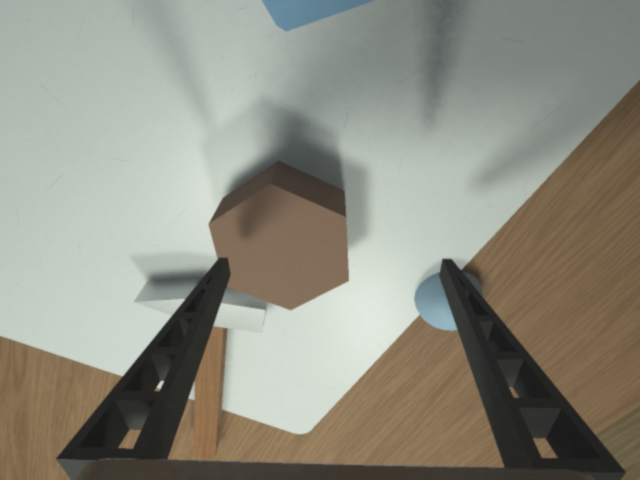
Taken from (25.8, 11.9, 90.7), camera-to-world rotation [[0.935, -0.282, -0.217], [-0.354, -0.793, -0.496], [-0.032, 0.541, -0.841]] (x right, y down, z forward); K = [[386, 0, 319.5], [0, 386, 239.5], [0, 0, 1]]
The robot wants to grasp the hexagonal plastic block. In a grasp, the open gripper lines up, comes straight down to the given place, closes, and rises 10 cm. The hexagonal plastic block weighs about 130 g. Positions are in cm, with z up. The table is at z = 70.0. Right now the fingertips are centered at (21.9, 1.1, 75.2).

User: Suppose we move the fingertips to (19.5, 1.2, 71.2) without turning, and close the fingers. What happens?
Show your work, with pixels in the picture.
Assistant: Open fingertips: (208, 235) and (384, 236)
Their height above the table: 1.2 cm
Way in: clear.
The fingers overlap it by 1.9 cm from their tips.
Width at the pads: 7.3 cm
Once gripped, the pads press on it head-on.
Weight: about 130 g
Center of mass: (284, 238), 0.1 cm horizontally from the middle of where it's gripped
The pads can hold that.
Answer: It's held firmly, and lifts cleanly.
